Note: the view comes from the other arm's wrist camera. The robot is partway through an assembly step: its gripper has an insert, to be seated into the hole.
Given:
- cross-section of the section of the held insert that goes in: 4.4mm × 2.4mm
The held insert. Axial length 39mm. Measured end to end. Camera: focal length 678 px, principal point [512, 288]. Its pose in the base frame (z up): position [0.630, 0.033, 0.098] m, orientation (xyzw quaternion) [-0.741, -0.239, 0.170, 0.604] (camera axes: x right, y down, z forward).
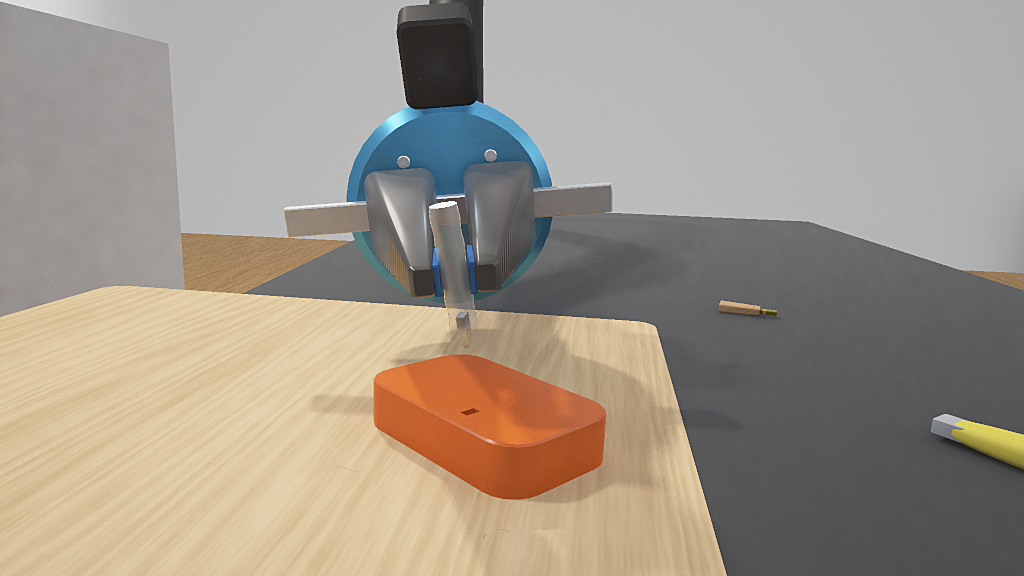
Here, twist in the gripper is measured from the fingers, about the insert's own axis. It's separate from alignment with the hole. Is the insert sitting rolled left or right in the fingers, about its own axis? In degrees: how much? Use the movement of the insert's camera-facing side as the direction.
Unclear from this view: probably between 30° left and 0°. I'd look again from closer, or from another side.

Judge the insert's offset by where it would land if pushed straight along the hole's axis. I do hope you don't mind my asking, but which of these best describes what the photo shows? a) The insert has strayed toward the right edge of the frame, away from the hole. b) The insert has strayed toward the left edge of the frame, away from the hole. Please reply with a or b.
b

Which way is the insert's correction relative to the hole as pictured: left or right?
Right

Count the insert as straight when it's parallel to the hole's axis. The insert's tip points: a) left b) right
b

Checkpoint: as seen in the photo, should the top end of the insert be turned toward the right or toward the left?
right

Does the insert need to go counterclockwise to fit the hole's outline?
No

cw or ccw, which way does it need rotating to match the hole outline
cw

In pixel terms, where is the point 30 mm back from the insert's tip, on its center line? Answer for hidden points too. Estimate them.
[448, 240]

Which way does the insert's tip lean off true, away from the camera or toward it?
Away

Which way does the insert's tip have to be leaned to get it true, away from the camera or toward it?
Toward

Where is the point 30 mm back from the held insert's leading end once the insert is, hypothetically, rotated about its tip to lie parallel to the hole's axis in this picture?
[470, 237]

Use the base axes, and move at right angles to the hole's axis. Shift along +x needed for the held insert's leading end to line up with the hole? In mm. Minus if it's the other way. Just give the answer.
0.9

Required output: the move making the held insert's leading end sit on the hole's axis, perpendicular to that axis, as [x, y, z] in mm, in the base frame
[0.9, 1.0, 0.0]

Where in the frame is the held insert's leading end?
[467, 346]

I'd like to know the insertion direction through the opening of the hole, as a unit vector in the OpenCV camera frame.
[-0.04, 0.98, 0.21]

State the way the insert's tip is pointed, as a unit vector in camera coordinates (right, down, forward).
[0.14, 0.94, 0.30]

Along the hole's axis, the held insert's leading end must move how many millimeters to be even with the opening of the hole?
19.2 mm

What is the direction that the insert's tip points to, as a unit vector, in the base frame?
[0.10, 0.17, -0.98]

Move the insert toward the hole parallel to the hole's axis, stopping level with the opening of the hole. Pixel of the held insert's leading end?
[465, 412]

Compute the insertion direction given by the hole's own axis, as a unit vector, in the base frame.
[0.00, 0.00, -1.00]

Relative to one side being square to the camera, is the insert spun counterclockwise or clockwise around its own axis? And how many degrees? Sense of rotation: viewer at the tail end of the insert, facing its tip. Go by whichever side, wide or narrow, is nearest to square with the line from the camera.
Can't tell exactly from this view: probably between 39° clockwise and 9° clockwise. I'd look again from closer, or from another side.

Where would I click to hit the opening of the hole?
[470, 411]
